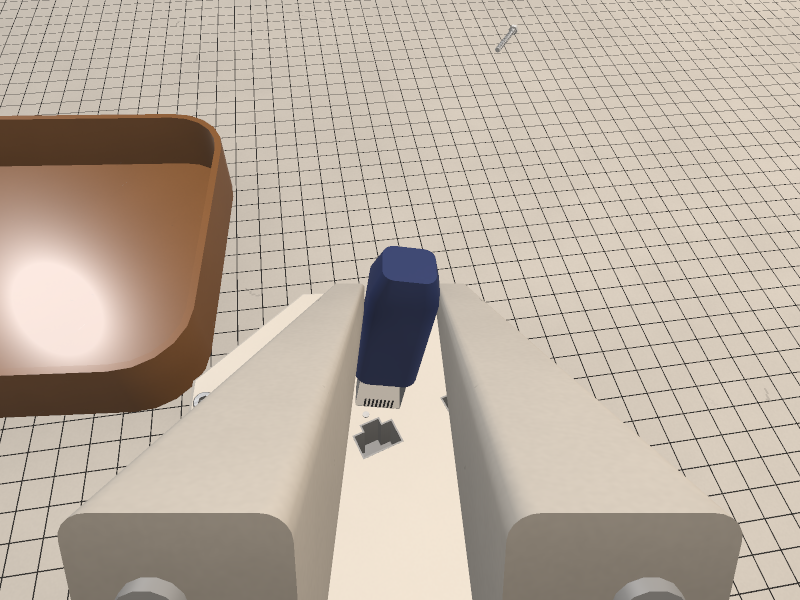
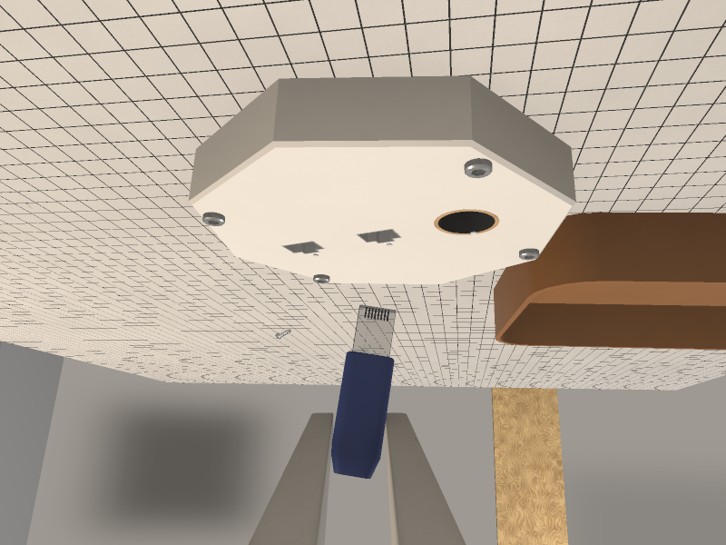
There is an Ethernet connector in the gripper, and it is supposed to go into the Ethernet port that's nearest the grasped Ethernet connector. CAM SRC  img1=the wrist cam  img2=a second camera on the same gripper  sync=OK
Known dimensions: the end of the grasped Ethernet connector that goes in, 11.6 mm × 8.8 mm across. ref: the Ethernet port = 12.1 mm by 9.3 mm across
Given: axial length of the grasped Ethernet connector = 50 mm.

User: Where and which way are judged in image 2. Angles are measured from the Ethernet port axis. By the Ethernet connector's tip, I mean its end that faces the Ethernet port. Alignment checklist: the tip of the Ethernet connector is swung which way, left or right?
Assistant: right
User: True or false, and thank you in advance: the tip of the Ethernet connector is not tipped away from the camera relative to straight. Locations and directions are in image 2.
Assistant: True
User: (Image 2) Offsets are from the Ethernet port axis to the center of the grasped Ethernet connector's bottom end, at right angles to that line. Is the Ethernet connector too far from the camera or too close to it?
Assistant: Too far from the camera, by 0.6 mm.
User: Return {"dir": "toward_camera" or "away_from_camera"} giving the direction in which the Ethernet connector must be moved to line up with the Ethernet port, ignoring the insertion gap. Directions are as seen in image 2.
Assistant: {"dir": "toward_camera"}
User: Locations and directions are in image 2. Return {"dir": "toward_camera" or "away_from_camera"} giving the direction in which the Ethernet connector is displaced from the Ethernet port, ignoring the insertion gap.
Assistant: {"dir": "away_from_camera"}
